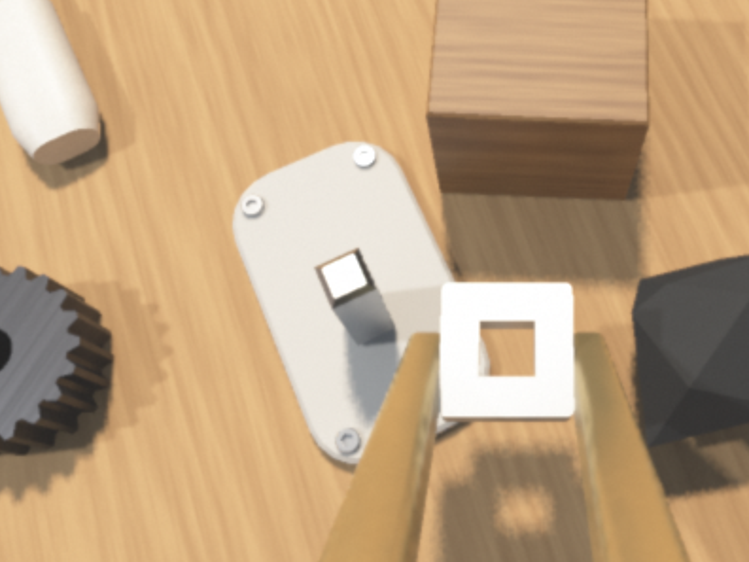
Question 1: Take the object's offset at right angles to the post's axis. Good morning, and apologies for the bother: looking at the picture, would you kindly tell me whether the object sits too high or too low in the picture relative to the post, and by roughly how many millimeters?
Too low, by 12.7 mm
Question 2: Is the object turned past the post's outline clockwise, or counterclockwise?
clockwise
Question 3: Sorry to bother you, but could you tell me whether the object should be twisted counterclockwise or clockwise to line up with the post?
Counterclockwise
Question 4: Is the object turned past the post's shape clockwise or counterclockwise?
clockwise
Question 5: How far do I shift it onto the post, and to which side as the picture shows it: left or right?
25.3 mm to the left
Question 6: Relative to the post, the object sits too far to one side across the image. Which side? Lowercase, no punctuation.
right
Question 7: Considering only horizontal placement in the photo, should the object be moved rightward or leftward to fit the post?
It should be moved leftward.
